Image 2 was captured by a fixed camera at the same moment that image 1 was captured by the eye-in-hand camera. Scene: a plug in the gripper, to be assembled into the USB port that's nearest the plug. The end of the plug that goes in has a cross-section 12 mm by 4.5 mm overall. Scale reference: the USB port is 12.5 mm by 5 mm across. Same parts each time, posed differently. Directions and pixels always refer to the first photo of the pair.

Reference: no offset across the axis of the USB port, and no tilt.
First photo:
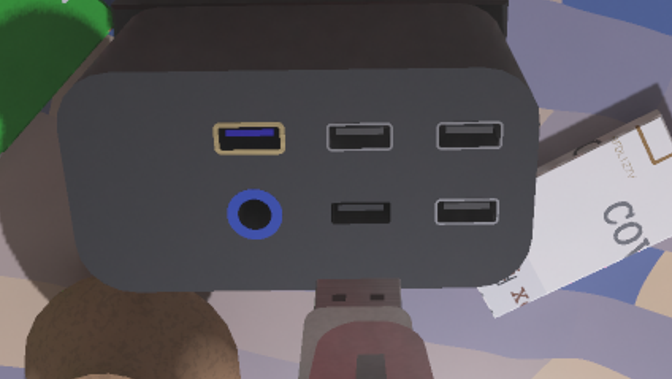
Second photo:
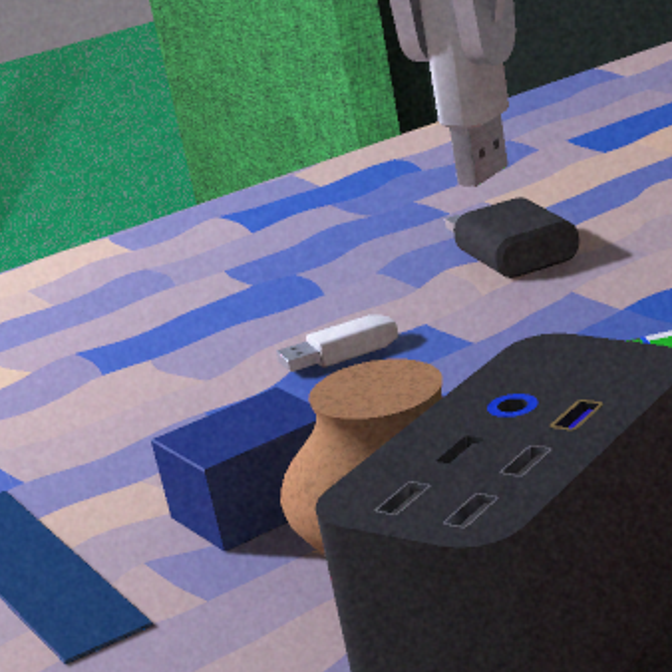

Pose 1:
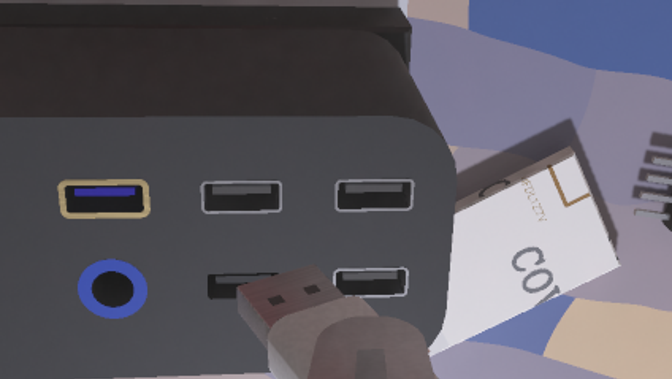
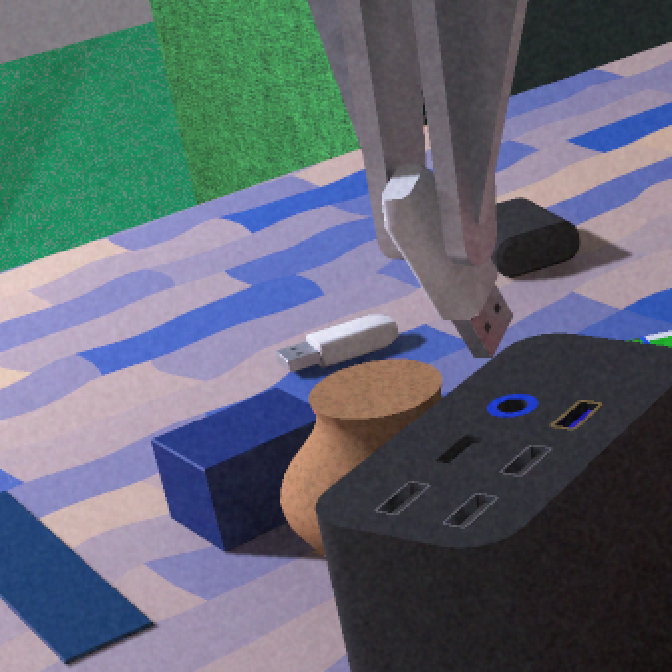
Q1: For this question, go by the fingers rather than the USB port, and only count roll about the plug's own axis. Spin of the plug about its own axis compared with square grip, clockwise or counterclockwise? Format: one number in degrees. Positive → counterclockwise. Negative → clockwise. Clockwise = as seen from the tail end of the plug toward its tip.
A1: 1

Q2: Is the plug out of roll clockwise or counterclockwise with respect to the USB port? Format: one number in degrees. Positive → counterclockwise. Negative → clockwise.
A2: 3
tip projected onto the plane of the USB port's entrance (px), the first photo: (269, 196)
